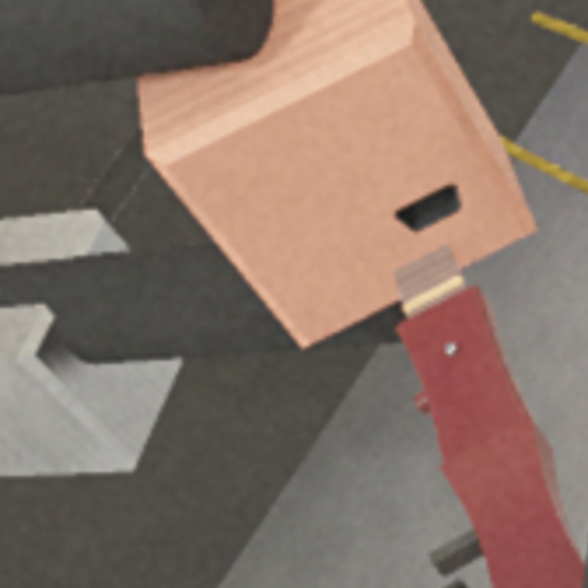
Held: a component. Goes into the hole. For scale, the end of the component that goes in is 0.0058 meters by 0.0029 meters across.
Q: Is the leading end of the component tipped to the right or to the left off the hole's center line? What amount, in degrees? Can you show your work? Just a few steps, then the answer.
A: Leading end at (425, 266)
30 mm back along its center line: (518, 515)
If it were straight, that would be at (503, 518)
The difference has a component of 14.6 px to the right
At about 13.1 px/mm, that's 14.6 / 13.1 = 1.1 mm
Its tail end leans asin(1.1 / 30) = 2° that way, so its leading end points to the left
Answer: left, 2°

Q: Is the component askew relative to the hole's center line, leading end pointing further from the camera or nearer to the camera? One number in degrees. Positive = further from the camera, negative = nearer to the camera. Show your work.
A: Leading end at (425, 266)
30 mm back along its center line: (518, 515)
If it were straight, that would be at (503, 518)
The difference has a component of 2.5 px further from the camera
At about 8.02 px/mm, that's 2.5 / 8.02 = 0.3 mm
Its tail end leans asin(0.3 / 30) = 1° that way, so its leading end points nearer to the camera
Answer: -1

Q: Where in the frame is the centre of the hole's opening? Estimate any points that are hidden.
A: (430, 209)

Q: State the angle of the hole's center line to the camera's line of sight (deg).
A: 41°

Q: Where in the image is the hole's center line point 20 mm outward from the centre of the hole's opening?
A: (478, 355)

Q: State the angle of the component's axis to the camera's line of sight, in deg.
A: 44°

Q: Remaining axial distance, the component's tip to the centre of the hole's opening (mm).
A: 6.8 mm

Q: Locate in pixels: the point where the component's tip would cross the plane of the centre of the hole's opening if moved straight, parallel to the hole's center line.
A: (411, 220)
